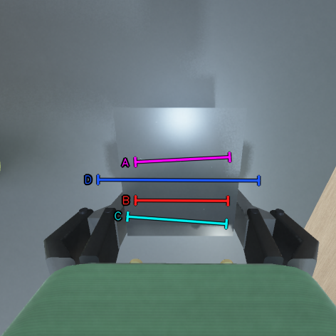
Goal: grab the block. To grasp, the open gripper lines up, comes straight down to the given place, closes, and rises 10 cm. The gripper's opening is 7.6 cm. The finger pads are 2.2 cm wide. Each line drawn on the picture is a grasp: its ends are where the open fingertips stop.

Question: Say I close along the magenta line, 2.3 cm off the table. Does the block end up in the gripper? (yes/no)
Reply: yes
